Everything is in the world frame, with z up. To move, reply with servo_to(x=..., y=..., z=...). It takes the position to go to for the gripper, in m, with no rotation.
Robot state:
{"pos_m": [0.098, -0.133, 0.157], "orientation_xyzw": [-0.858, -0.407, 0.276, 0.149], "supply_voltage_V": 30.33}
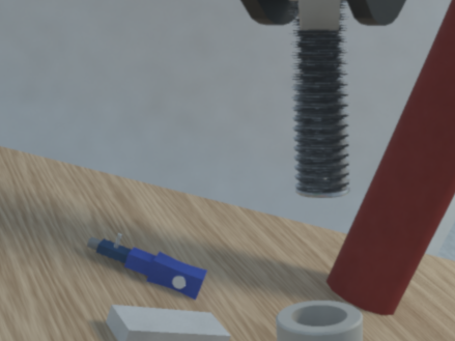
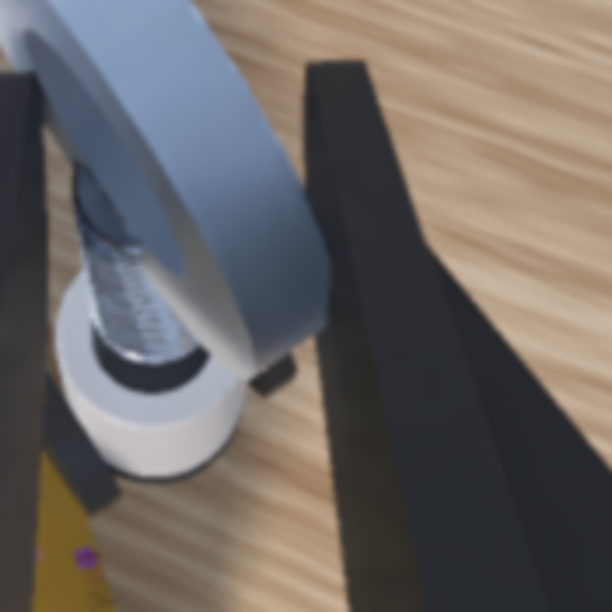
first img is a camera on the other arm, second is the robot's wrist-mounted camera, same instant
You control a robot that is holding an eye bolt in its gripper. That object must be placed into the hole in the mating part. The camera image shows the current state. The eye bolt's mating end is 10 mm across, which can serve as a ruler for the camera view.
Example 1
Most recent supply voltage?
30.33 V
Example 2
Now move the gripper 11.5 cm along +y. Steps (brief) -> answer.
Now at [0.098, -0.133, 0.157]
Move by [0.000, 0.115, 0.000]
x: 0.098 + 0.000 = 0.098
y: -0.133 + 0.115 = -0.018
z: 0.157 + 0.000 = 0.157
Final answer: servo_to(x=0.098, y=-0.018, z=0.157)
